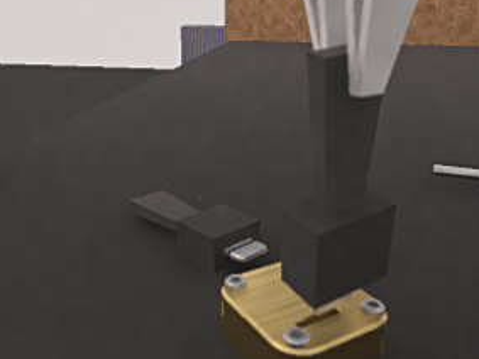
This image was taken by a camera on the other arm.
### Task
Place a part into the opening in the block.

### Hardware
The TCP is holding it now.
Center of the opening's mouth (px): (318, 317)
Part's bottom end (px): (331, 305)
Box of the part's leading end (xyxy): [313, 296, 349, 315]
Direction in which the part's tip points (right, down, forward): [0.03, 0.88, 0.48]
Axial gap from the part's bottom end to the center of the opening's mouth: 2 mm
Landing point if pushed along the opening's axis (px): (331, 312)
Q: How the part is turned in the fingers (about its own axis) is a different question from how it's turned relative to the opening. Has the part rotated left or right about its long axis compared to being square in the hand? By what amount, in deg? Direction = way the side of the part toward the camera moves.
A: 0°
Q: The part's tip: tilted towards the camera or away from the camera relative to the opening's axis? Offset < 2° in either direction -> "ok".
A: Away
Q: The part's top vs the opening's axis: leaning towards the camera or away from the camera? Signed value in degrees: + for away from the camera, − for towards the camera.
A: -8
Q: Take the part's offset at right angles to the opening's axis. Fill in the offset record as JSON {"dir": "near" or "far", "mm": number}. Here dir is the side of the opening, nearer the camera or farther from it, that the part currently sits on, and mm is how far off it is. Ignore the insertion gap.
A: {"dir": "far", "mm": 3}
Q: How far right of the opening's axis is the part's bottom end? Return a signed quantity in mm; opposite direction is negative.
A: 3
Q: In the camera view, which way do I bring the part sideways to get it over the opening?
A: To the left
